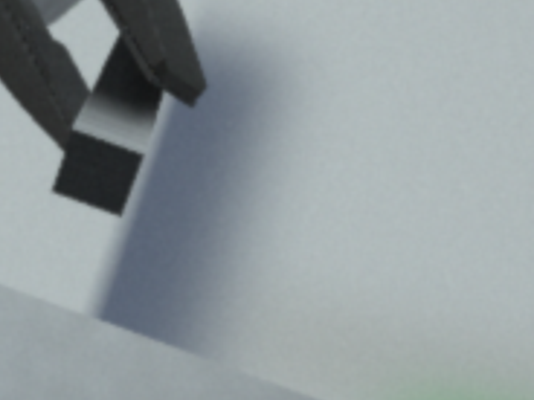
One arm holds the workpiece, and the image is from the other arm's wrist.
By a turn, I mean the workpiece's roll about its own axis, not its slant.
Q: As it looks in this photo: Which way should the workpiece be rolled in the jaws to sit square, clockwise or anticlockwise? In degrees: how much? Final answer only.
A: clockwise, 27°
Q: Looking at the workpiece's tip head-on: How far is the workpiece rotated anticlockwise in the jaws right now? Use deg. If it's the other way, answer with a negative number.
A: 27
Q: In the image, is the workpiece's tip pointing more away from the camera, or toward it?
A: toward
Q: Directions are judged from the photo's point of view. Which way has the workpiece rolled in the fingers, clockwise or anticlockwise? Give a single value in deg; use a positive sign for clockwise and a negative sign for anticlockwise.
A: -27
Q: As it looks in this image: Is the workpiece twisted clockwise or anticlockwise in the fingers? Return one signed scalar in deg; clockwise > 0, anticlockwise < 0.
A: -27
